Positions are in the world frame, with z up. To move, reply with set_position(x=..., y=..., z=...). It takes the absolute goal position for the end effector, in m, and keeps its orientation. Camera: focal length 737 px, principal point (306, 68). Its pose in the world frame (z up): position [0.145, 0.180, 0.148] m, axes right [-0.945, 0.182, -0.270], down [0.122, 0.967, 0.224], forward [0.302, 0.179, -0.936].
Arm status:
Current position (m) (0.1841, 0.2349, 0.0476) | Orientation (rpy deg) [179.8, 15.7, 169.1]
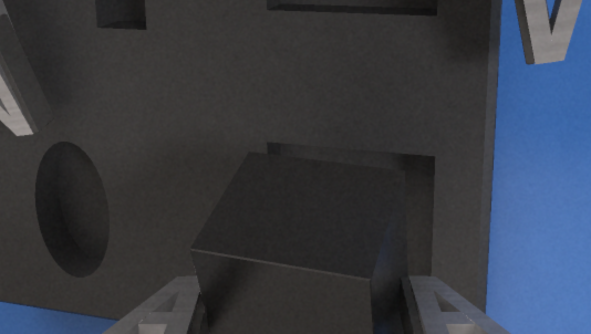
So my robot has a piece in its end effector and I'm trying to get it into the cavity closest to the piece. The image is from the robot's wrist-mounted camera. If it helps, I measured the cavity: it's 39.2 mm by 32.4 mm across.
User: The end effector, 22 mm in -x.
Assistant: set_position(x=0.1621, y=0.2349, z=0.0476)

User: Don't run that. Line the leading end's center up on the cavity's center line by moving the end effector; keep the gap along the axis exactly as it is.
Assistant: set_position(x=0.1873, y=0.2451, z=0.0476)
